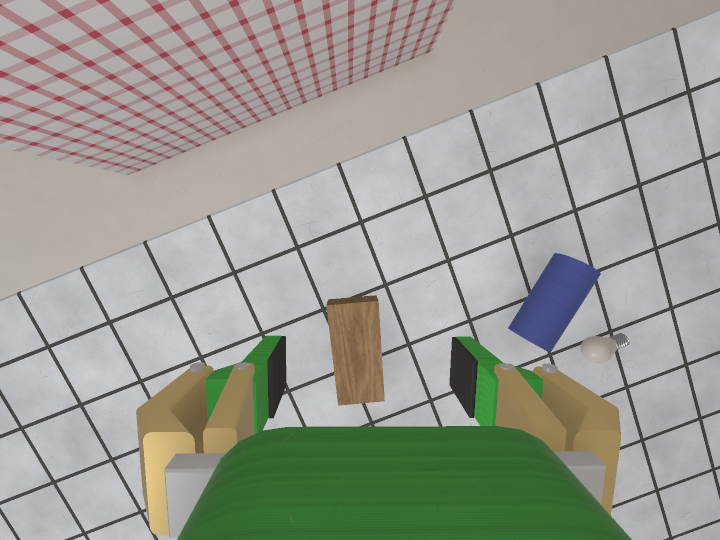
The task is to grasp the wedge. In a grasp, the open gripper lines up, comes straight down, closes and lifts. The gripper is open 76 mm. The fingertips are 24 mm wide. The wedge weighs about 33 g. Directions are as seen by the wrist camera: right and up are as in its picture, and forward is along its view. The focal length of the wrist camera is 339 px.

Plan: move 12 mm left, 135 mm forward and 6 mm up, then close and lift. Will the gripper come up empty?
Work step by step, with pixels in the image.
Open fingertips: (307, 311) and (395, 311)
Their height above the table: 12 mm
Way in: clear.
The fingers overlap it by 10 mm from their tips.
Width at the pads: 45 mm
Once gripped, the pads press on it head-on.
Weight: about 33 g
Center of mass: (355, 340), 29 mm horizontally from the middle of where it's gripped
The pads can hold that.
Answer: No.

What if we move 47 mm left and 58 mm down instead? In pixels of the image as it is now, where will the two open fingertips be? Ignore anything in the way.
(182, 487) and (348, 486)

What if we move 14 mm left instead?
(255, 360) and (419, 361)

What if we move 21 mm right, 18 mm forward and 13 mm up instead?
(334, 324) and (481, 325)

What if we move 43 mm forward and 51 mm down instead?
(302, 427) and (430, 426)

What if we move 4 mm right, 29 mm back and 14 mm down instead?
(280, 418) and (481, 418)

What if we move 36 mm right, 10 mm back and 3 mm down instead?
(365, 373) and (539, 373)
